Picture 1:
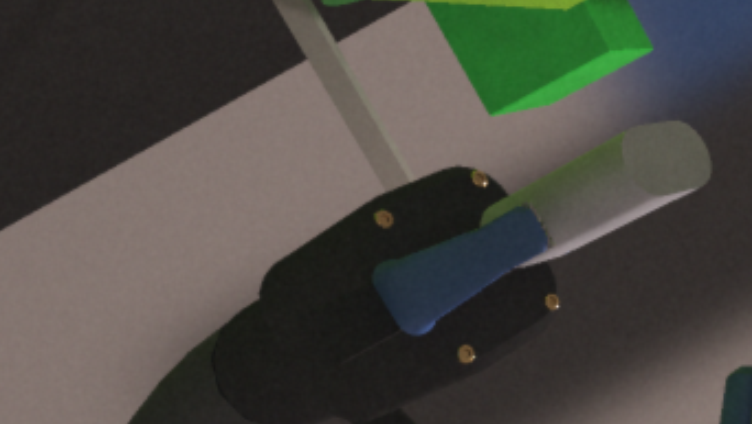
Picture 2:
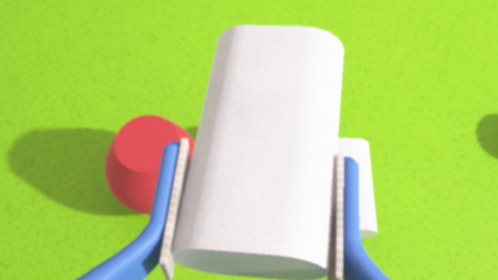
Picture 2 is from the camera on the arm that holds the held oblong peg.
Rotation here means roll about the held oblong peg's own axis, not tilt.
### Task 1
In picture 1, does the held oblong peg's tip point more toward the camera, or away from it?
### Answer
toward

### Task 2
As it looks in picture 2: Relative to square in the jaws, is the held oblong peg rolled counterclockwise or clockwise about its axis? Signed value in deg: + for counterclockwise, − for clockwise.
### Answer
10

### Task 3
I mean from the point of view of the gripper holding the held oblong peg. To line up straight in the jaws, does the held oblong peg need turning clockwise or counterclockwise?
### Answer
clockwise
